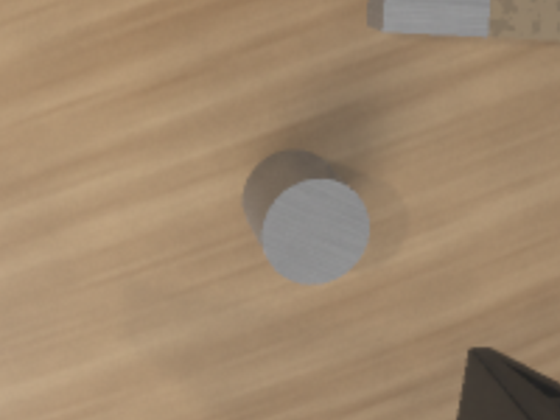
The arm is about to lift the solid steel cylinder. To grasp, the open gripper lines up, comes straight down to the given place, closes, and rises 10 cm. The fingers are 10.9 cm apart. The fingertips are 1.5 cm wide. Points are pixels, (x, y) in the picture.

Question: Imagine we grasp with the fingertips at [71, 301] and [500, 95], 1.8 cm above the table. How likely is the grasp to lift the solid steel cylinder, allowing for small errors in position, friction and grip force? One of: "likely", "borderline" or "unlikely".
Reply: likely
